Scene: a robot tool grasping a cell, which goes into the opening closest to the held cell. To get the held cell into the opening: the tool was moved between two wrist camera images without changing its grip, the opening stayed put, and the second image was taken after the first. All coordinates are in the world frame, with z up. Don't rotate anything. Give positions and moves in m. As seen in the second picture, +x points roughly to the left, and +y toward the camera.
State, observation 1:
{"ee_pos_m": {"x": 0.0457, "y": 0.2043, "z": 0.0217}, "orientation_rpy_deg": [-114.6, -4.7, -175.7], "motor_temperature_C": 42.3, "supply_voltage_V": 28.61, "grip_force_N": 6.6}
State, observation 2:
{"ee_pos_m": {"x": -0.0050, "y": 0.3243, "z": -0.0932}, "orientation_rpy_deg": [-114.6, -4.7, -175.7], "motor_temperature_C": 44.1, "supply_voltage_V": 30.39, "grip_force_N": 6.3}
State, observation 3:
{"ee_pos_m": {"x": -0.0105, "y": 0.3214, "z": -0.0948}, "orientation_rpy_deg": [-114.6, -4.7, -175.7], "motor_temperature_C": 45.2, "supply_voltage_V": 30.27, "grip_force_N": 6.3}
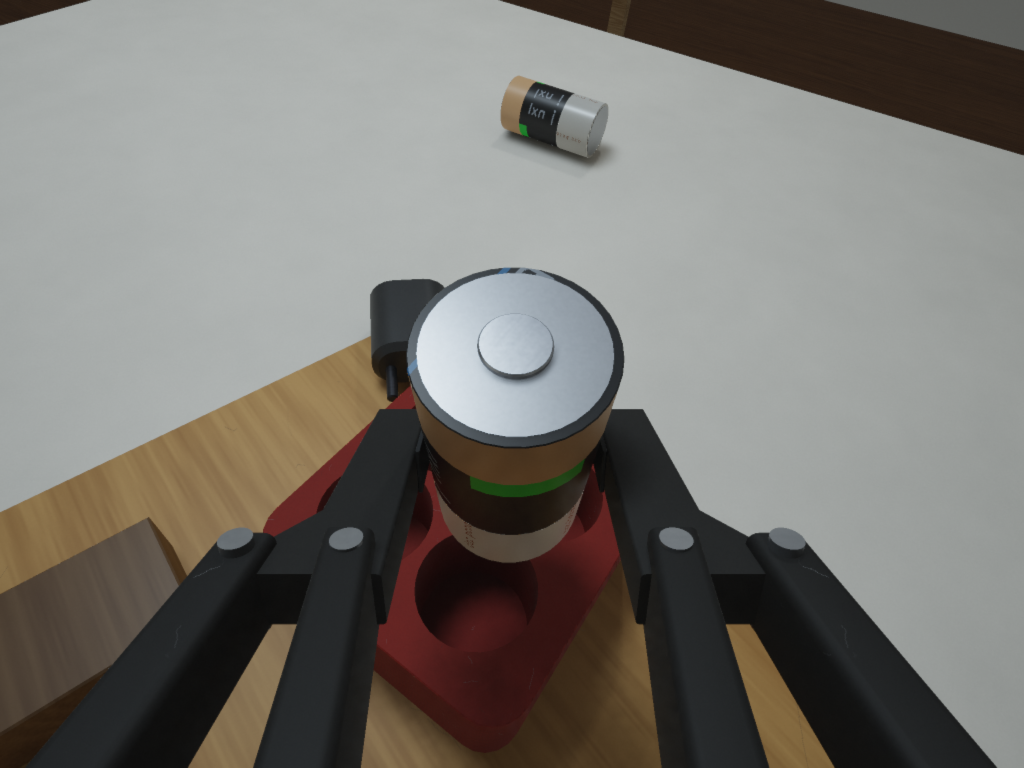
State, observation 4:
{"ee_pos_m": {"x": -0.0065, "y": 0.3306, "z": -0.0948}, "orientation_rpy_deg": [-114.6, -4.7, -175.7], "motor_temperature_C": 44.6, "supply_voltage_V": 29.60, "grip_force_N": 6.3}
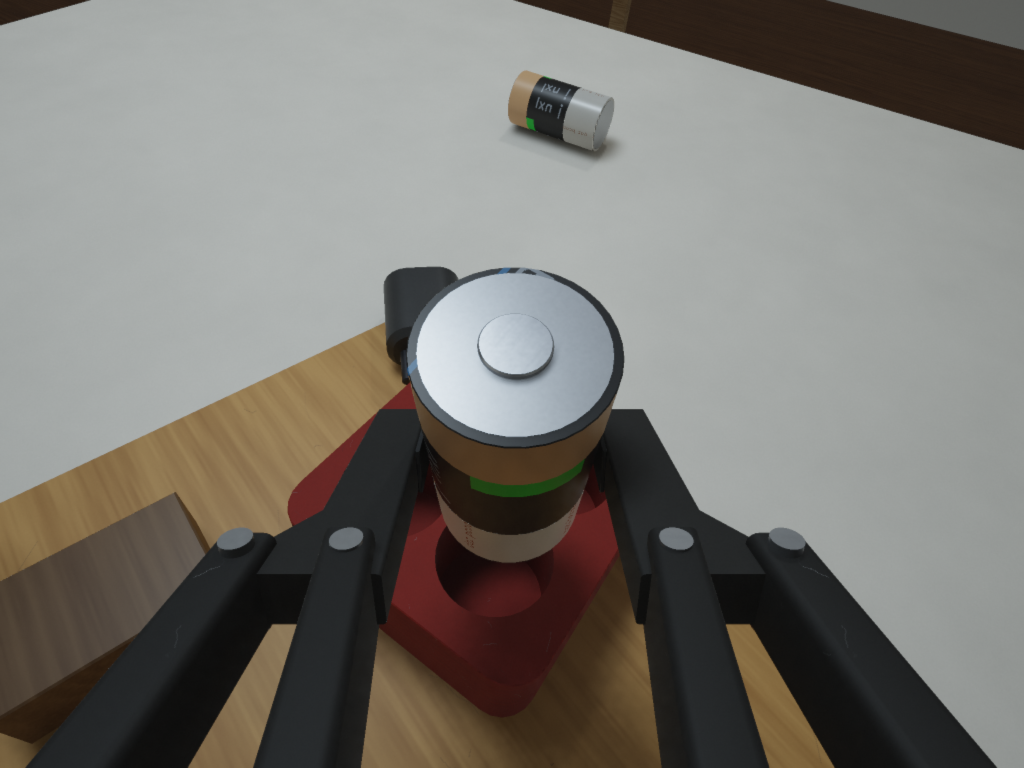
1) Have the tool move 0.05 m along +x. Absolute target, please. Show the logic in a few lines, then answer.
Now at {"x": -0.0065, "y": 0.3306, "z": -0.0948}
Move by {"x": 0.0500, "y": 0.0000, "z": 0.0000}
x: -0.0065 + 0.0500 = 0.0435
y: 0.3306 + 0.0000 = 0.3306
z: -0.0948 + 0.0000 = -0.0948
Answer: {"x": 0.0435, "y": 0.3306, "z": -0.0948}

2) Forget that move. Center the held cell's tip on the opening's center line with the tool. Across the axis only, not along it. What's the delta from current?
{"x": 0.0012, "y": 0.0009, "z": 0.0000}
